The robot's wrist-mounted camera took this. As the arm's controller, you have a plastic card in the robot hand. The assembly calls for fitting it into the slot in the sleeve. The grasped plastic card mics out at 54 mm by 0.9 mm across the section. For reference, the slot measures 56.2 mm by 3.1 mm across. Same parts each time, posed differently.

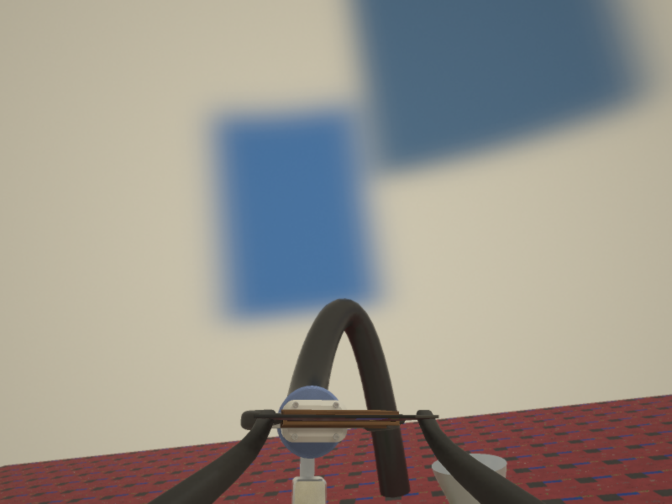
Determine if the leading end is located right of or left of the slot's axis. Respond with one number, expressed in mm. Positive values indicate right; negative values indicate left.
-0.4
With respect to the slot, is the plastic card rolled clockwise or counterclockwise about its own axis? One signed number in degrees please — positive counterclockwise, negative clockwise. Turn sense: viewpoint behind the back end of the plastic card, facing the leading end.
0
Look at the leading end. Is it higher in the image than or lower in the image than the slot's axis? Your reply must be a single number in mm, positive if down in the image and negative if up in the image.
+1.0
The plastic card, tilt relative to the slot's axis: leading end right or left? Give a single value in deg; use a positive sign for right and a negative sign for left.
+8
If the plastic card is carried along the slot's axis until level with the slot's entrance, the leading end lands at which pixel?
(341, 420)

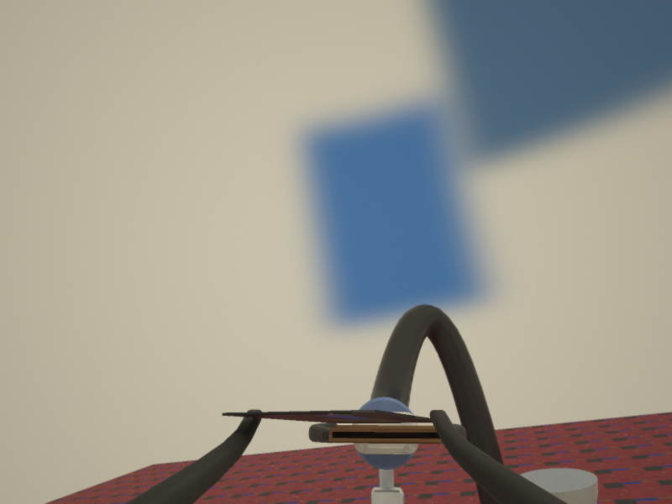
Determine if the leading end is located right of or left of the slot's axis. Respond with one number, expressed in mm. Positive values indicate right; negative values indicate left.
+3.3
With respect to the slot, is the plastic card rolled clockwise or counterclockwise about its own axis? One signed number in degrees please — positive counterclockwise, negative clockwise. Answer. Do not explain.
0
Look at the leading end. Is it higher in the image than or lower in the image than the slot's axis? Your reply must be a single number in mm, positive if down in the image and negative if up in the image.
-6.0
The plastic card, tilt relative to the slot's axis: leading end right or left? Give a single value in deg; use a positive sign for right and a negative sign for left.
+19
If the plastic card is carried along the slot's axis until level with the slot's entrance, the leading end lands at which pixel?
(391, 422)

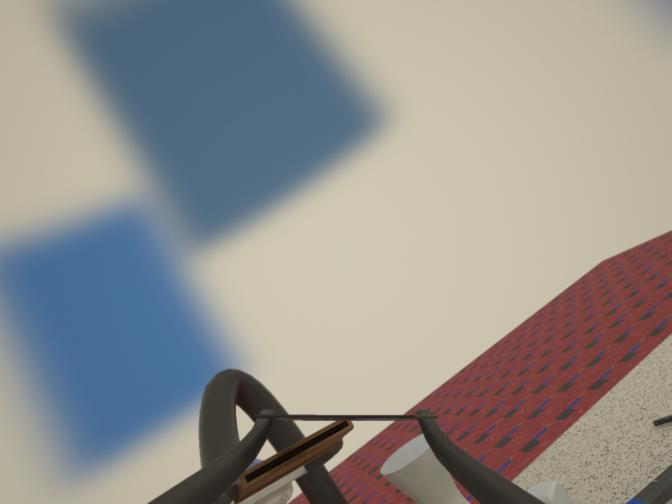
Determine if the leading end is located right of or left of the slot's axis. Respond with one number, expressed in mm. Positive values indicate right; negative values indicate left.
+18.2
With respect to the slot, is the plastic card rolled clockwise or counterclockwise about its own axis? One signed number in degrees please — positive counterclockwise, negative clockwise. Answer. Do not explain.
-28
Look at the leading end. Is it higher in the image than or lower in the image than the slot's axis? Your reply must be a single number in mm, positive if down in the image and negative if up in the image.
-10.7
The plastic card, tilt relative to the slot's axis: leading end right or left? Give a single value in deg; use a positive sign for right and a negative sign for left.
+16
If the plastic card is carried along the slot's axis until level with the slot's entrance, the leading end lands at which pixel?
(336, 428)

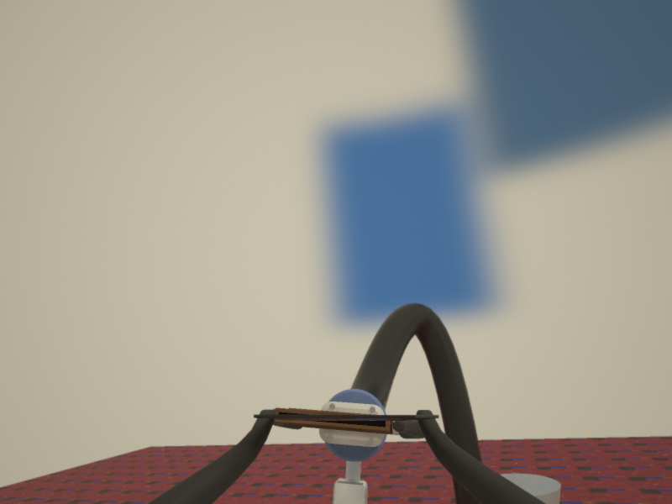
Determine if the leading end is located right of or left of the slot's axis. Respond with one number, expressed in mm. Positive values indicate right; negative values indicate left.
+9.6
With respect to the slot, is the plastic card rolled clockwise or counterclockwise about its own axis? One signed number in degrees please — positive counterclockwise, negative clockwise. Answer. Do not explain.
+4
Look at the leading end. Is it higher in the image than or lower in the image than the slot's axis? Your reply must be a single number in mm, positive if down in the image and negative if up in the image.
+0.6
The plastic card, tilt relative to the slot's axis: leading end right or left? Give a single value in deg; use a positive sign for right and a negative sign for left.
-6
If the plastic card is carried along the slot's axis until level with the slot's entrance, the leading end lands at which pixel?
(349, 420)

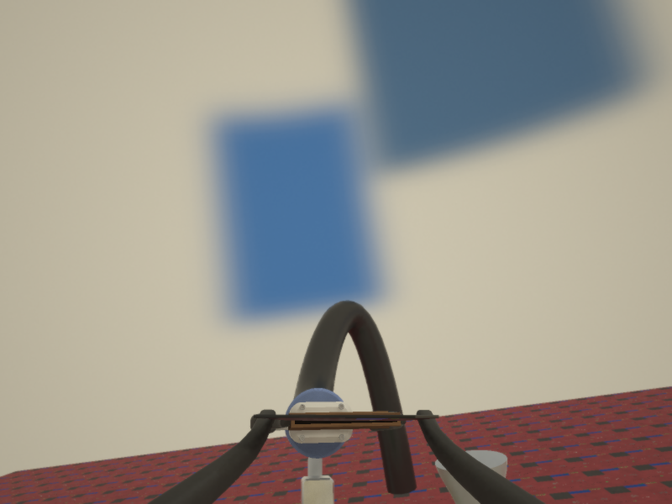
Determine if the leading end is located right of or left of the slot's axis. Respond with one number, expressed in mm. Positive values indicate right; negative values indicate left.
-4.1
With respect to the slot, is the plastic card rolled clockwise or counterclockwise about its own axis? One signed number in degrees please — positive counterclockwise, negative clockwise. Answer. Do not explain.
-1
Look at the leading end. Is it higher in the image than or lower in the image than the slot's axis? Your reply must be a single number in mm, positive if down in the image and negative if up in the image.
+0.1
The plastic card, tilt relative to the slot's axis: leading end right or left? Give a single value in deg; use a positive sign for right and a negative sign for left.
+7
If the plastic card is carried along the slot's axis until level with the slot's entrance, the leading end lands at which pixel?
(339, 420)

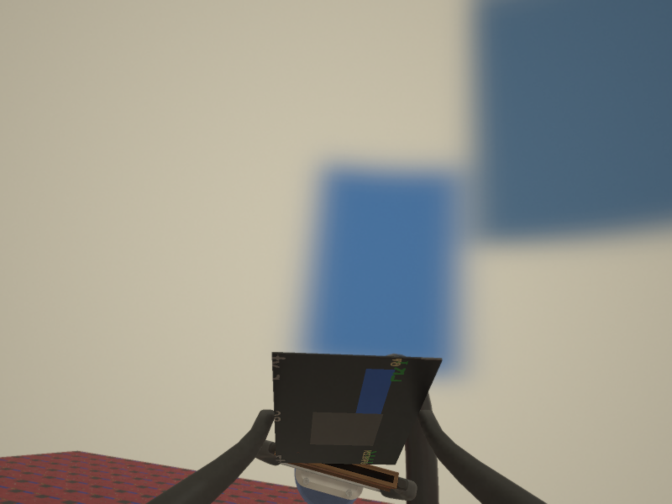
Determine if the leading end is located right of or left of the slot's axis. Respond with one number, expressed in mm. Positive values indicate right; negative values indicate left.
0.0
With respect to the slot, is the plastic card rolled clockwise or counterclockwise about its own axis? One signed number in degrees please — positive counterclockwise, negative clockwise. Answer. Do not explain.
+14
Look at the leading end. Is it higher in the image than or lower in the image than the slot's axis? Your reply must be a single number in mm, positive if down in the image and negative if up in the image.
+0.1
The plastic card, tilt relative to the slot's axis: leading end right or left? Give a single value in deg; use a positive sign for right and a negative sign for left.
-4
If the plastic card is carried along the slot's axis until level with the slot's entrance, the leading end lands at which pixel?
(336, 464)

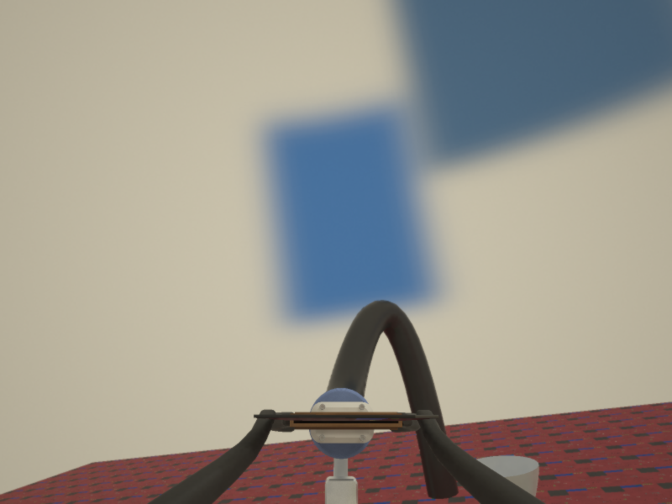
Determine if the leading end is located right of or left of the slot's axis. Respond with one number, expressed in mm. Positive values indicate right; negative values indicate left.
0.0
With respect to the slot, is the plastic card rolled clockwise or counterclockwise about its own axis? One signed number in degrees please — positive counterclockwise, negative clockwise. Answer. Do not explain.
0
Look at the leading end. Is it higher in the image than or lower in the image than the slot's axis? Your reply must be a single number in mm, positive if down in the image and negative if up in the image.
0.0
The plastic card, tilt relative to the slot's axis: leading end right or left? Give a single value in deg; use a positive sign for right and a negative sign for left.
0
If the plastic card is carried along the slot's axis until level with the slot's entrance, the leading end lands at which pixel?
(345, 420)
